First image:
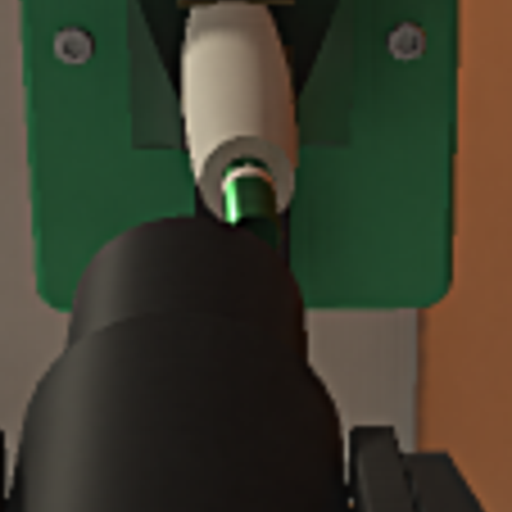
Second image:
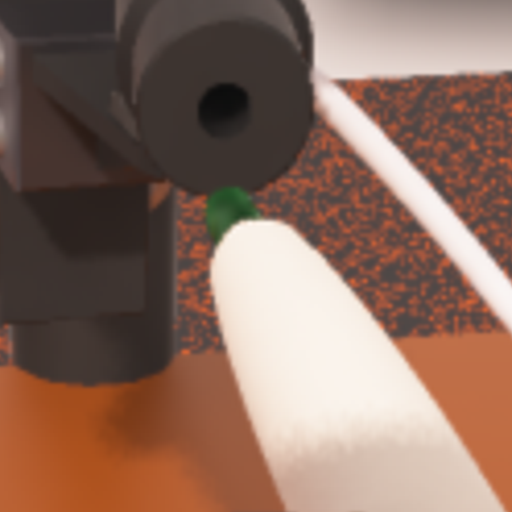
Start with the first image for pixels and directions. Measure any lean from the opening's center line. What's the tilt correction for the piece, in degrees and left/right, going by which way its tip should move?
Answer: 2° left
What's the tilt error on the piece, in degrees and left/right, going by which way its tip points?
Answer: 2° right
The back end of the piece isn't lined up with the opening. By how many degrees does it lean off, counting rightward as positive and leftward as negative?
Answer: -2°
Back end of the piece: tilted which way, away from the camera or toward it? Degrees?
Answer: Away from the camera, 6°
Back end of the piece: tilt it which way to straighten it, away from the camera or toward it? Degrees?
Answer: Toward the camera, 6°
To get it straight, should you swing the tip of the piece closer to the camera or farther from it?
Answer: farther
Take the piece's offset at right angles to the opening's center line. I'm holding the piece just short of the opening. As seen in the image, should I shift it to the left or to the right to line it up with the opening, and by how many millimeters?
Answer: To the left, 3.9 mm
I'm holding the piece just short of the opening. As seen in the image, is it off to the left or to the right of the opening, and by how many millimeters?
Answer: To the right, 3.9 mm
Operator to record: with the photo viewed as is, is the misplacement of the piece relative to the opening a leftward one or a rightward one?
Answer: Rightward
